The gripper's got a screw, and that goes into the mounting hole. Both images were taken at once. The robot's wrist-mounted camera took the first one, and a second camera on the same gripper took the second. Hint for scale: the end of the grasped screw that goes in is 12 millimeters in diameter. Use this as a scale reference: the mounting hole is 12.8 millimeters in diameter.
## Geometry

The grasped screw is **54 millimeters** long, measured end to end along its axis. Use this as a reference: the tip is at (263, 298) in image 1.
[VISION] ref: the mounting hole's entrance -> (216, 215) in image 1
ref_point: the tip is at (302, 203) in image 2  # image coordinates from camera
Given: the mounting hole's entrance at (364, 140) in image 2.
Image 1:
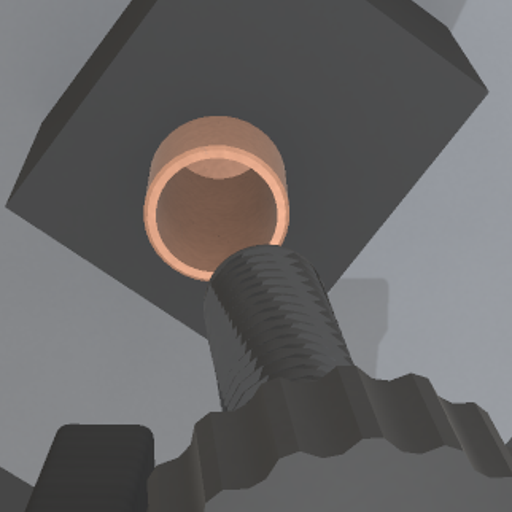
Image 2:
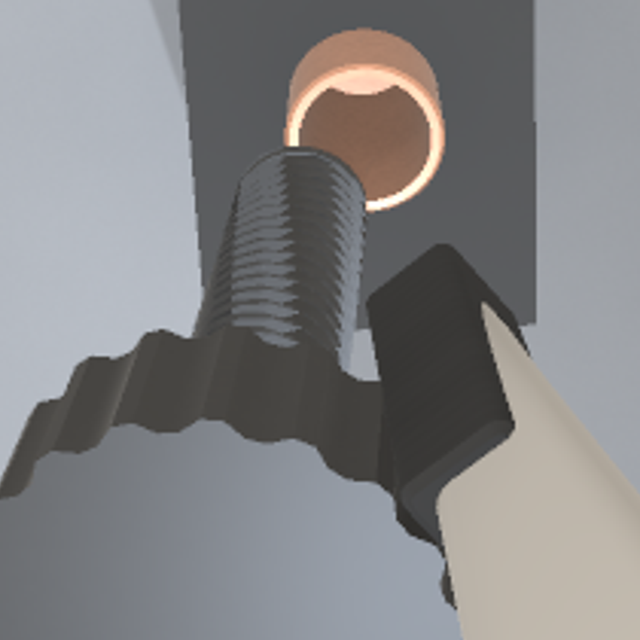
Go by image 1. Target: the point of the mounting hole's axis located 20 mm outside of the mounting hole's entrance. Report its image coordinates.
(214, 291)
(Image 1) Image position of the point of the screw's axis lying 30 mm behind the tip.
(307, 454)
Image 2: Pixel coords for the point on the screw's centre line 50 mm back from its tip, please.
(219, 589)
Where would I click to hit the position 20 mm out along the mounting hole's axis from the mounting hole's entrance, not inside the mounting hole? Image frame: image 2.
(367, 227)
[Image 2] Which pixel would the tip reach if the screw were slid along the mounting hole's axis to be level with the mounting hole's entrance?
(306, 143)
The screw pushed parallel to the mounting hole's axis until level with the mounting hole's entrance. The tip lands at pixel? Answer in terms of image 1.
(260, 244)
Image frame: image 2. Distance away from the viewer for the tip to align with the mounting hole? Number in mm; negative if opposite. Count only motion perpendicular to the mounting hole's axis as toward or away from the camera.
-0.5
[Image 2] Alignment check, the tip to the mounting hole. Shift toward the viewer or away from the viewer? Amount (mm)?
toward, 0.5 mm
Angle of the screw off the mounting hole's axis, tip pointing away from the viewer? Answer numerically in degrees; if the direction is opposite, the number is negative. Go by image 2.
-3.3
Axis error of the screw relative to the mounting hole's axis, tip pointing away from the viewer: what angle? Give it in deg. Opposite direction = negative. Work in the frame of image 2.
-3.3
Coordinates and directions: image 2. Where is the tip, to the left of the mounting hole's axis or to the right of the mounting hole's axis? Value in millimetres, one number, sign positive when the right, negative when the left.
-5.6
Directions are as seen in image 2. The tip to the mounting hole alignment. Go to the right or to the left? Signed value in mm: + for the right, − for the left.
5.6
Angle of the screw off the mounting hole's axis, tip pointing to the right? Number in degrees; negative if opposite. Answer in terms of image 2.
4.0
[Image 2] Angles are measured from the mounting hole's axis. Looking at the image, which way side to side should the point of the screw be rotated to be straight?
Left
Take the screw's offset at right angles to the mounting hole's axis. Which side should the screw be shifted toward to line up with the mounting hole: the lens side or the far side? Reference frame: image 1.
the lens side
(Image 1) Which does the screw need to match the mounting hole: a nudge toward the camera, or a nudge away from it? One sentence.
It needs a nudge toward the camera.
